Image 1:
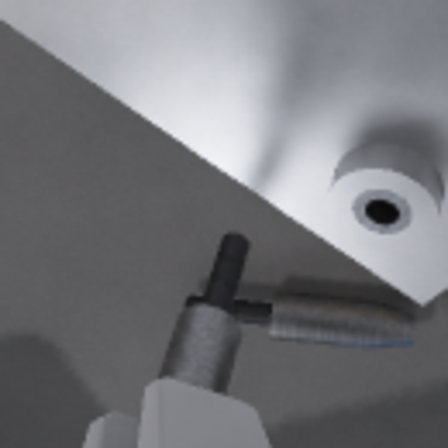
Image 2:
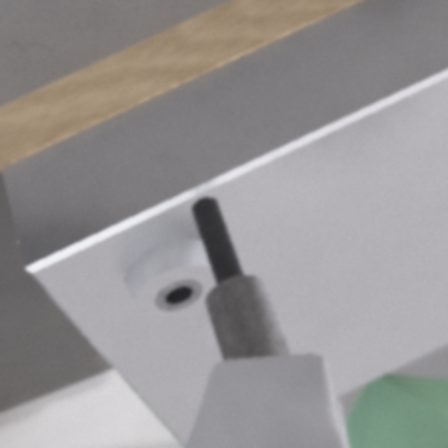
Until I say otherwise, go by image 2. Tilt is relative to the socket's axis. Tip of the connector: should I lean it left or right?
Left.

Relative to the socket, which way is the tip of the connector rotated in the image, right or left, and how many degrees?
Right, 2 degrees

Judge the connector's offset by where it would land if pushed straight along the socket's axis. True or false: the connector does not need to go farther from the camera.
False

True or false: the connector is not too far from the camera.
True

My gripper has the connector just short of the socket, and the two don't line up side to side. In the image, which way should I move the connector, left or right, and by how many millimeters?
Left, 7.1 mm

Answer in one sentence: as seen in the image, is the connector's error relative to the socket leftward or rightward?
Its error is rightward.

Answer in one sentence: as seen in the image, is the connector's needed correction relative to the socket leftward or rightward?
Its needed correction is leftward.
